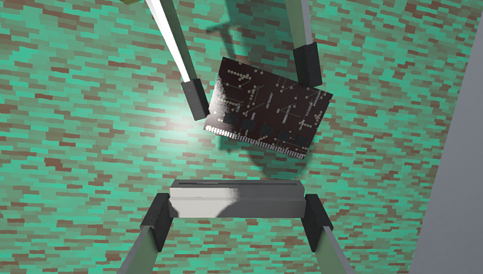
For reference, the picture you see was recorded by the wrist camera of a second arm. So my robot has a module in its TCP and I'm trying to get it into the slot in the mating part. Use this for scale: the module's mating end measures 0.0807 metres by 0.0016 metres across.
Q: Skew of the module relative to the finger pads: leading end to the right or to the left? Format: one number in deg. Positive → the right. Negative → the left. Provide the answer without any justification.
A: -34

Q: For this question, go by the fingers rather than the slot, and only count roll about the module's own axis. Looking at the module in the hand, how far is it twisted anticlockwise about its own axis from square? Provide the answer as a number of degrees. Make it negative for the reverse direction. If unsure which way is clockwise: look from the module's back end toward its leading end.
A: 0

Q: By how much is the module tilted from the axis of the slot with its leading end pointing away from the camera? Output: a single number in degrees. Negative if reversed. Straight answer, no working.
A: -1

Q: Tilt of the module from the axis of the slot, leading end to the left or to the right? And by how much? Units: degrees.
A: left, 17°

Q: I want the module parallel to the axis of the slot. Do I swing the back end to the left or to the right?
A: left

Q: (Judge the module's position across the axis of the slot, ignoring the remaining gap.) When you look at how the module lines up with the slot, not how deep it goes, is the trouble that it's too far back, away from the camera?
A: Yes

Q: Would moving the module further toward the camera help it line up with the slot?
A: Yes
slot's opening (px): (237, 183)
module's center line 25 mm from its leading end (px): (265, 113)
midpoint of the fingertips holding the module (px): (255, 100)
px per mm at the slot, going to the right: 1.4
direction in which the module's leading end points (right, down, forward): [-0.30, 0.91, 0.28]
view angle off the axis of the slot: 57°
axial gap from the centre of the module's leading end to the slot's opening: 20.8 mm
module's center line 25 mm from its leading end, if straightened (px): (255, 112)
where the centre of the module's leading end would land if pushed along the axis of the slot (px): (253, 169)
